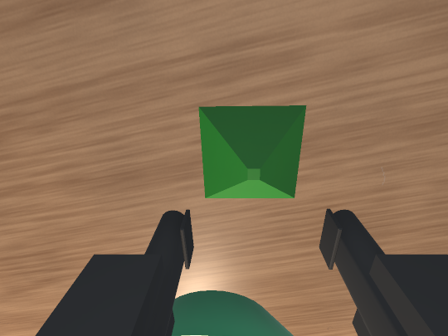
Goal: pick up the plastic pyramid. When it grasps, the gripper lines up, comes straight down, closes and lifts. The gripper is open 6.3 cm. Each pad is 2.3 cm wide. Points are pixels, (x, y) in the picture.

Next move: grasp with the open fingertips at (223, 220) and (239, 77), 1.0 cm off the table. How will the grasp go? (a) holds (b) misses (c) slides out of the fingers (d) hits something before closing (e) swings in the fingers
c
